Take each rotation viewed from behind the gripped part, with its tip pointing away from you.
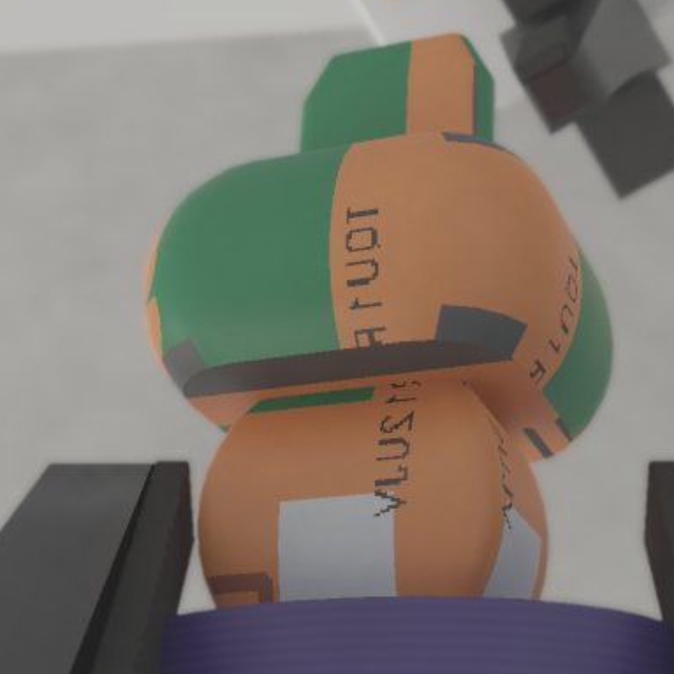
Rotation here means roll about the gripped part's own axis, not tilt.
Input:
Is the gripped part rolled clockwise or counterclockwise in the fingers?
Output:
counterclockwise
